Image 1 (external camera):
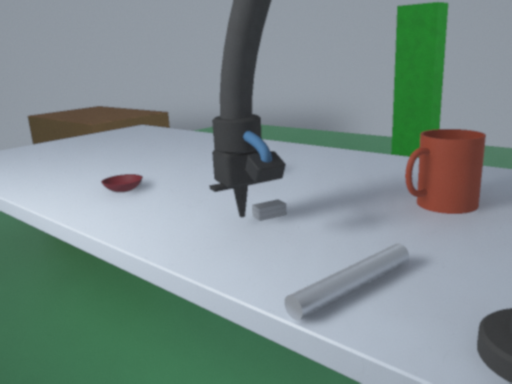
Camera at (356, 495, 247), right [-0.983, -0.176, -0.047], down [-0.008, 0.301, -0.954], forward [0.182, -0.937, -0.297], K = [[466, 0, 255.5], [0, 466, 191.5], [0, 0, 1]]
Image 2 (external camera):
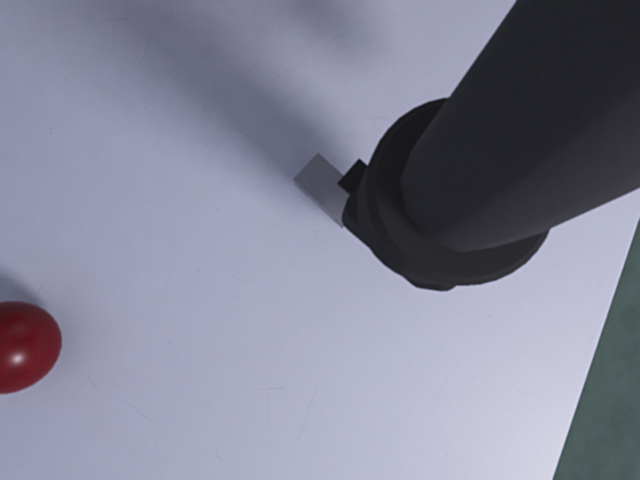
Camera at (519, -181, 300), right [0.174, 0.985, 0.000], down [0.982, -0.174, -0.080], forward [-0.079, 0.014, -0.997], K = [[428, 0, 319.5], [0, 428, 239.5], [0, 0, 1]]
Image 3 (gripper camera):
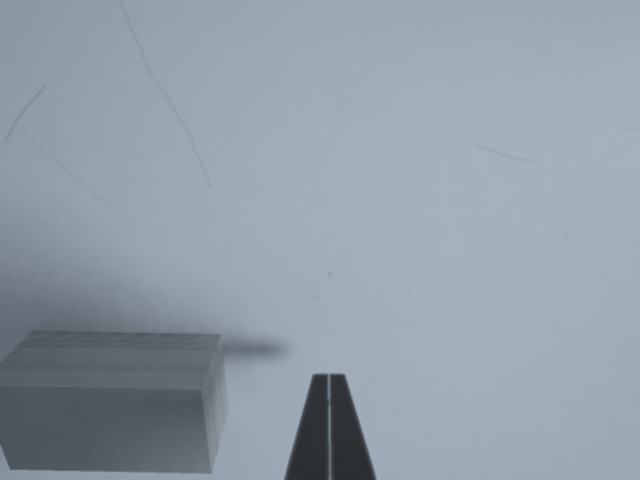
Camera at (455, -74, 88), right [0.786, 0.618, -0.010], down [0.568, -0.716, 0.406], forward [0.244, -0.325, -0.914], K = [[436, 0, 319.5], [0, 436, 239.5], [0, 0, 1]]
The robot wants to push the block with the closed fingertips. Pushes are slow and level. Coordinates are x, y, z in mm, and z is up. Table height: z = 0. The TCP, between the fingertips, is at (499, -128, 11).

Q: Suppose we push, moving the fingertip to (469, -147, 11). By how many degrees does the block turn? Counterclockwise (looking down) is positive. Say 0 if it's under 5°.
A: 12
